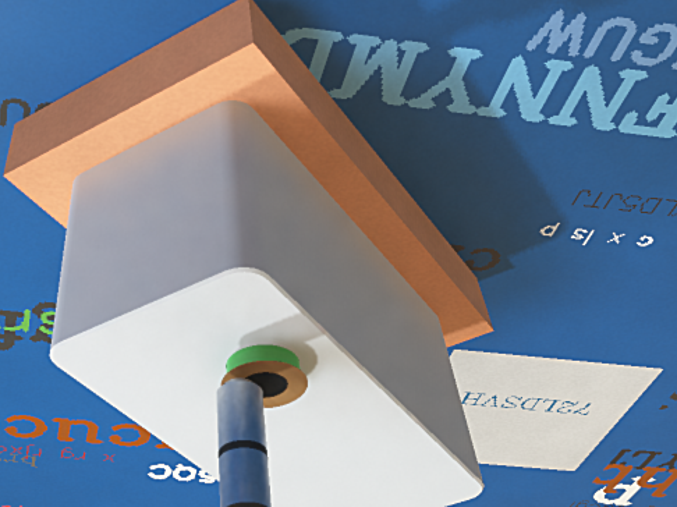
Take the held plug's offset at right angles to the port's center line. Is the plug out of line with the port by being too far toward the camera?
Yes

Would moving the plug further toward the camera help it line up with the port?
No

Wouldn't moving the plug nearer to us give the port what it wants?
No

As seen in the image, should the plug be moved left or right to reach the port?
Right

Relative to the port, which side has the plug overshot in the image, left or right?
Left
